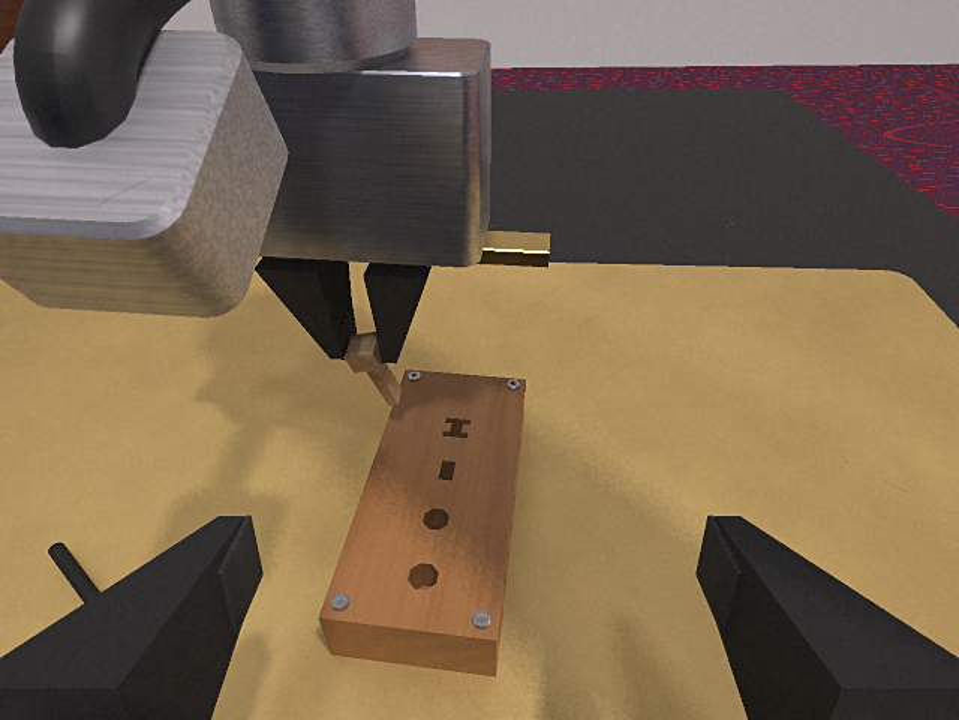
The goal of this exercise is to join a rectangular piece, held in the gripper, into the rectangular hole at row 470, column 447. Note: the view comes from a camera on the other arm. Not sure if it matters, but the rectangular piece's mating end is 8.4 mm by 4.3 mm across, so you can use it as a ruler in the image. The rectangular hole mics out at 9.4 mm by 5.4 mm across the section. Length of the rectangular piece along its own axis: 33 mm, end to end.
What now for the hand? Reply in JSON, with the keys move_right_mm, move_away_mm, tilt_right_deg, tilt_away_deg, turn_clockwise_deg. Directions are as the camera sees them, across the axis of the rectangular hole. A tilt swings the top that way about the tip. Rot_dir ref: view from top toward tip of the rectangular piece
{"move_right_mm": 17.6, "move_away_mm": -29.0, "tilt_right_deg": 18, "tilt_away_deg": 4, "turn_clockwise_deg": 1}
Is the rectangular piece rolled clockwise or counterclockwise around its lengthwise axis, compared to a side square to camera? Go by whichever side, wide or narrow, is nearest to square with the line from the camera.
Clockwise
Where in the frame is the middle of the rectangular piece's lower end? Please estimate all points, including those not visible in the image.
(395, 397)
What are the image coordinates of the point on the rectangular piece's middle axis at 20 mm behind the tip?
(375, 366)
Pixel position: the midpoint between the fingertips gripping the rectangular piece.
(369, 349)
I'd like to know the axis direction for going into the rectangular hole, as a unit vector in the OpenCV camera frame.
[0.01, 0.77, 0.63]
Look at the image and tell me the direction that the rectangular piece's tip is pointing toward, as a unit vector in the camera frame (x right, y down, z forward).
[0.30, 0.66, 0.69]
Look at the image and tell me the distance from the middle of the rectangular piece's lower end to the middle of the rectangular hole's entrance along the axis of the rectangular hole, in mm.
14.2
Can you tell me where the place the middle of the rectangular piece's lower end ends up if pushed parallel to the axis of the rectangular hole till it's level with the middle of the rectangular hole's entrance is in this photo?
(399, 422)
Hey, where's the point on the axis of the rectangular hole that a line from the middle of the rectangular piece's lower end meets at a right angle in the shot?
(445, 445)
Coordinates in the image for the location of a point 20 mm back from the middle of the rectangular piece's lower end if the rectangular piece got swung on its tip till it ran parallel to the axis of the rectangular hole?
(391, 360)
